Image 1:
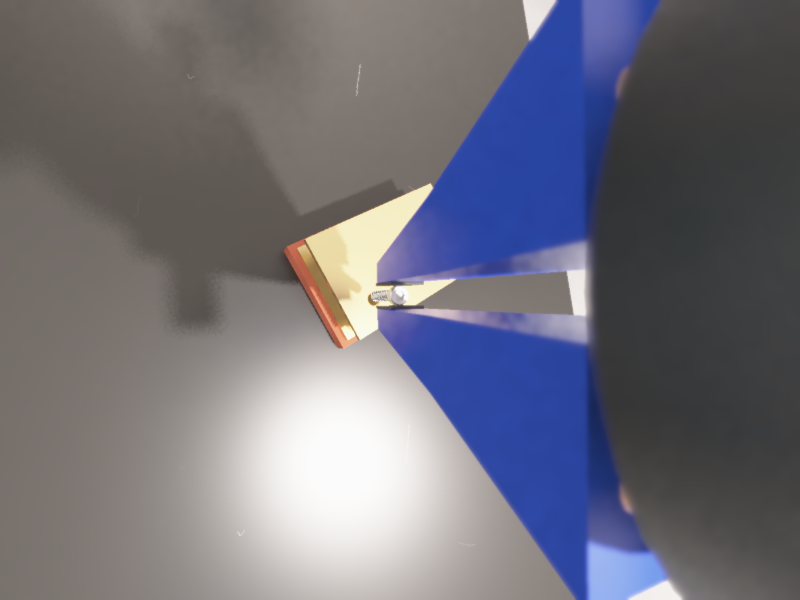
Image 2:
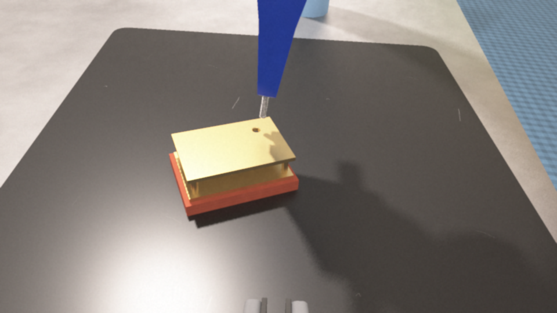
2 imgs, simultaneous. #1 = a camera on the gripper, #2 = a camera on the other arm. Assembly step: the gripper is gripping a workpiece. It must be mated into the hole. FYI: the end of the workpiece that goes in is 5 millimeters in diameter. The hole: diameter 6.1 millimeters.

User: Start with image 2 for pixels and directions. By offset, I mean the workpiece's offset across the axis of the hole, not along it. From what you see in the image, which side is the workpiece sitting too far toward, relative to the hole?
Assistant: The right
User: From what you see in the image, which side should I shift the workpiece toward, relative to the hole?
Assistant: The left
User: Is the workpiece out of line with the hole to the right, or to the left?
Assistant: right
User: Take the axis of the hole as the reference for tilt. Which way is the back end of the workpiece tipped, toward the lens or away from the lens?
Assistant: Away from the lens
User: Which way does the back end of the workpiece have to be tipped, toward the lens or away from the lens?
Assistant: Toward the lens
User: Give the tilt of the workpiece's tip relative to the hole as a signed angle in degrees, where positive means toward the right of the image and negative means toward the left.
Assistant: -5°
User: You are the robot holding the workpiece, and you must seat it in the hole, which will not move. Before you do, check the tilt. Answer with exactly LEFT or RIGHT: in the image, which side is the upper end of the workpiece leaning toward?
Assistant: RIGHT
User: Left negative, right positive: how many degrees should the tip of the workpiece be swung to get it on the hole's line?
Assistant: 5°
